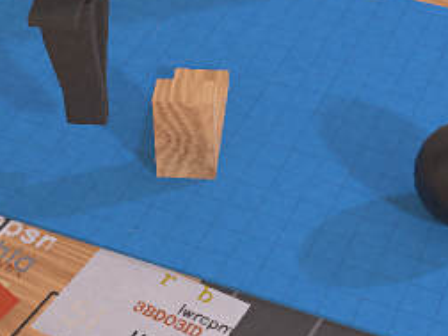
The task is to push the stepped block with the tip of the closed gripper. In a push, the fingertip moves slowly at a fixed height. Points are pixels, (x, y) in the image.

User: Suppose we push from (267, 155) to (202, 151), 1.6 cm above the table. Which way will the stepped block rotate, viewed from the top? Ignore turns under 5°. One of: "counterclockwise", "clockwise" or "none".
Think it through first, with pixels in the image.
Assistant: In the image, it goes mostly left.
The center of mass is at (190, 122).
The push's line passes below the center of mass.
Pushing left, below the center of mass, turns it clockwise.
Answer: clockwise
